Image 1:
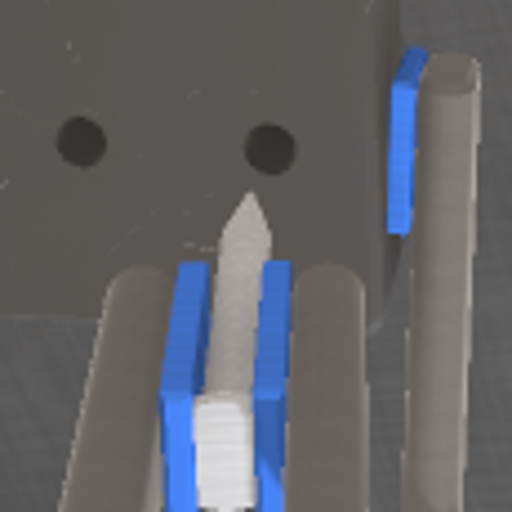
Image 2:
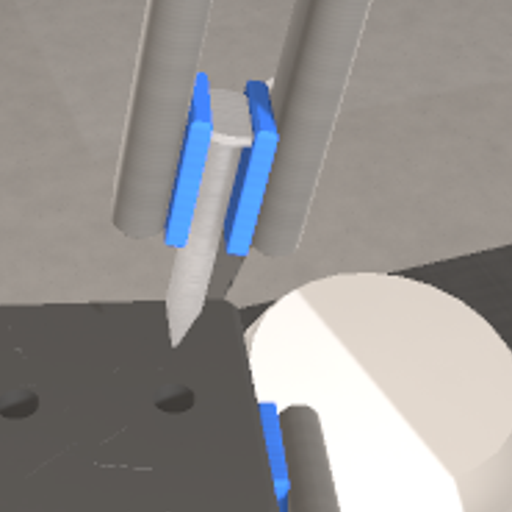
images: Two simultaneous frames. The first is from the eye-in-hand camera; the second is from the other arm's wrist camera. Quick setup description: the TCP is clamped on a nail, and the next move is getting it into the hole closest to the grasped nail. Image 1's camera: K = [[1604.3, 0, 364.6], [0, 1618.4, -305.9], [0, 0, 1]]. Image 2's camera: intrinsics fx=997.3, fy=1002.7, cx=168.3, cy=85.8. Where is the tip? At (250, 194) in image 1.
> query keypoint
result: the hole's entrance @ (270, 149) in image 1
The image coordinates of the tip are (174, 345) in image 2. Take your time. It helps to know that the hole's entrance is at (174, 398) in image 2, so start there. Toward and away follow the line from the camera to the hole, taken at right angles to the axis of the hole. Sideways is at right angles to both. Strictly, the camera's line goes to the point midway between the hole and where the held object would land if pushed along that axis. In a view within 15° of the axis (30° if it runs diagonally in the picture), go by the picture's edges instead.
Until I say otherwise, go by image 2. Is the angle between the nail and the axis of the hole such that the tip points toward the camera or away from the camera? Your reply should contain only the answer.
Away

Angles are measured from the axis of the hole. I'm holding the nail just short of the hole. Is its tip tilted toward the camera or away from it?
Away from the camera.

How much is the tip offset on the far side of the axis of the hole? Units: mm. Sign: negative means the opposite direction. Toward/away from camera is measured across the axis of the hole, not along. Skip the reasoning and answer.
-0.3
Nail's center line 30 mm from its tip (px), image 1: (226, 440)
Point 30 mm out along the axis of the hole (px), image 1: (185, 334)
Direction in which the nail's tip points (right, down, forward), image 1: [-0.01, -0.28, 0.96]
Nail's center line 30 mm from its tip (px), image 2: (226, 125)
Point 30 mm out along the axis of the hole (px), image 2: (176, 176)
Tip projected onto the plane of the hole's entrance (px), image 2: (173, 399)
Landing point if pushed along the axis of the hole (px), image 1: (269, 152)
